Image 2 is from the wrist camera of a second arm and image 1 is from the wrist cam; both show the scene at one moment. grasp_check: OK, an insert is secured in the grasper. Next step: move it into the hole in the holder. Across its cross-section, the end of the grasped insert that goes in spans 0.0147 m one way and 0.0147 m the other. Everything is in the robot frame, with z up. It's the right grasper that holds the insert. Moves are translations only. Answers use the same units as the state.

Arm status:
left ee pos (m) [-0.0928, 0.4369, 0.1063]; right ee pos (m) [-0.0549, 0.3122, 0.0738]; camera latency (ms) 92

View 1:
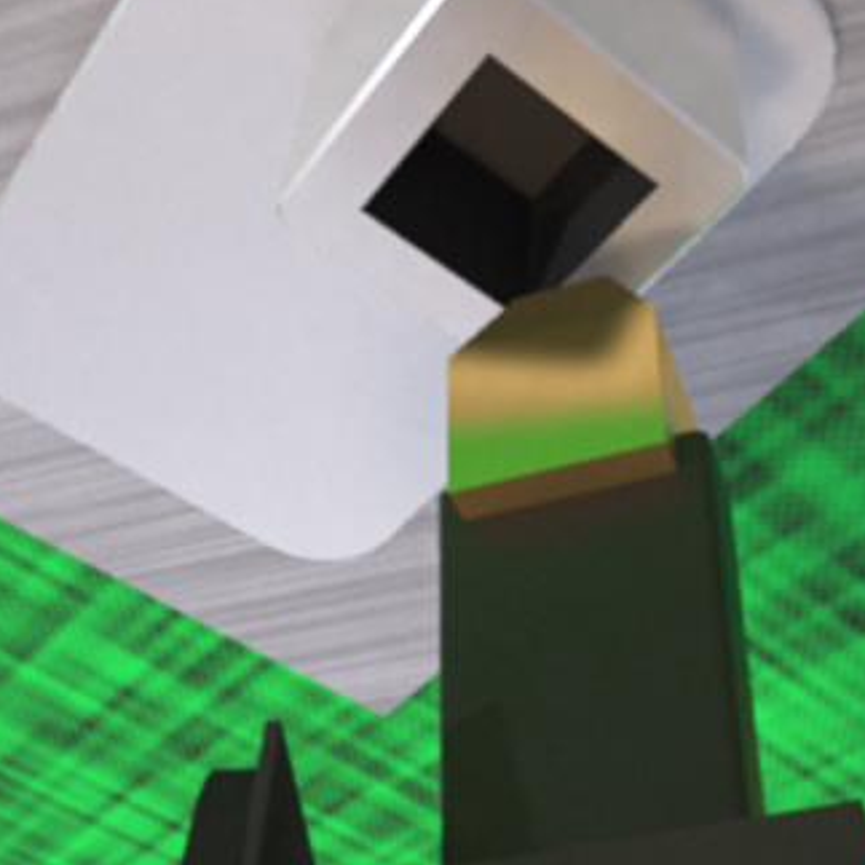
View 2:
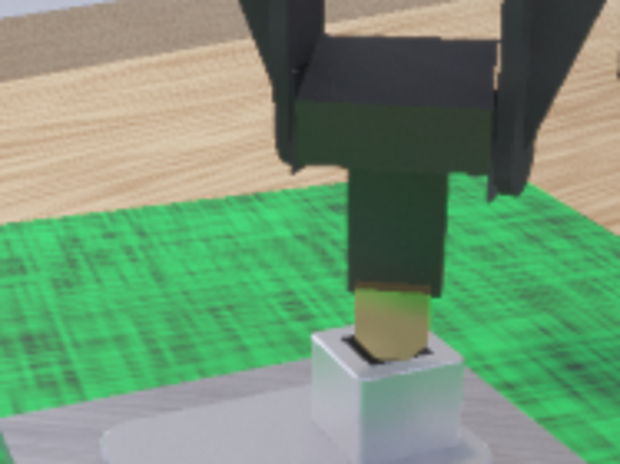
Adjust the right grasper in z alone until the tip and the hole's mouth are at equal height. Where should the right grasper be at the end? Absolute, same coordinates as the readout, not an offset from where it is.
[-0.0549, 0.3122, 0.0704]

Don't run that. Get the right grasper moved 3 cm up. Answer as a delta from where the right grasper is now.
[0.0000, 0.0000, 0.0300]
